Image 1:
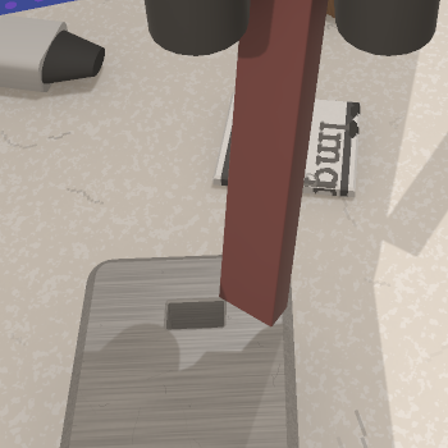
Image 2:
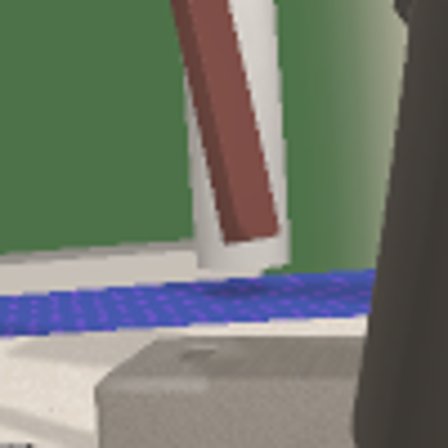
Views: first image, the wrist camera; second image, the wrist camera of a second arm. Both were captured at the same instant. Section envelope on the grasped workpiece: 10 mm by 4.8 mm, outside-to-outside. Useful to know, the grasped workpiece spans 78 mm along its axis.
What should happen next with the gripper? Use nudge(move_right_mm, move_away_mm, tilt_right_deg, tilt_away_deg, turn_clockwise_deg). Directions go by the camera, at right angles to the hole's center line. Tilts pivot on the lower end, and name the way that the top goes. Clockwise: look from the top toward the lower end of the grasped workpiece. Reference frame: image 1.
nudge(-9.8, 9.7, -7, -9, -34)
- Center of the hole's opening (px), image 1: (195, 313)
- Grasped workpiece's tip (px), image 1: (253, 301)
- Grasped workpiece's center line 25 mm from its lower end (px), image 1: (265, 181)
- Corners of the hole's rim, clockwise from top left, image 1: (167, 301), (224, 299), (223, 325), (165, 328)
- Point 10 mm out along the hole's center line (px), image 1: (191, 282)
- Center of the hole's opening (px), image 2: (196, 353)
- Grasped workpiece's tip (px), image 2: (252, 240)
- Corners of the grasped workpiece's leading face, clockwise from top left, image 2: (222, 245), (241, 241), (281, 234), (263, 239)
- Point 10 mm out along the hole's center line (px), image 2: (193, 295)
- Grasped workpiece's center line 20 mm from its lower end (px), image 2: (228, 129)
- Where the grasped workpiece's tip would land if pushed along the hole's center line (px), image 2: (257, 341)
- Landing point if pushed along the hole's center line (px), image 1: (256, 357)
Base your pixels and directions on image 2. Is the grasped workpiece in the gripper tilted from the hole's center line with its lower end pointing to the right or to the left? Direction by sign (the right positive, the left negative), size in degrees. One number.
8
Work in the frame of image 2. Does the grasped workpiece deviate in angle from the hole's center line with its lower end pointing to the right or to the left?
Right
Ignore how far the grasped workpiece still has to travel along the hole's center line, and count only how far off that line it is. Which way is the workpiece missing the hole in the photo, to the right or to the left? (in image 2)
It's missing it to the right.
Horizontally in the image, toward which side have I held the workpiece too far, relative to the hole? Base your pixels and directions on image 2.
The right.
